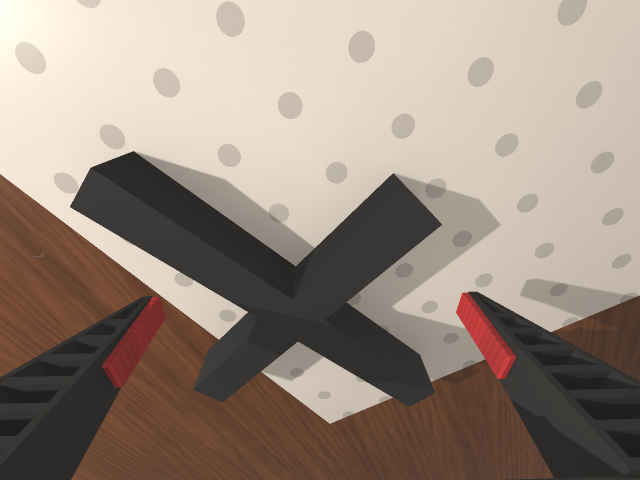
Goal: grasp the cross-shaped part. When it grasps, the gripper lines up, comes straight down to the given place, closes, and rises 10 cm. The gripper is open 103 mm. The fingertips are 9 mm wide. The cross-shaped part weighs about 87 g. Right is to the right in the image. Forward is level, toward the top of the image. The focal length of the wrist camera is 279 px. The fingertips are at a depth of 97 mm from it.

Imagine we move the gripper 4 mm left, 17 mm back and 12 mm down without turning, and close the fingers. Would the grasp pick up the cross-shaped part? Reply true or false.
true

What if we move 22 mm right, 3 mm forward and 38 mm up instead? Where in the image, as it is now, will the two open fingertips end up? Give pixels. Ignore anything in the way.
[181, 413] and [628, 401]
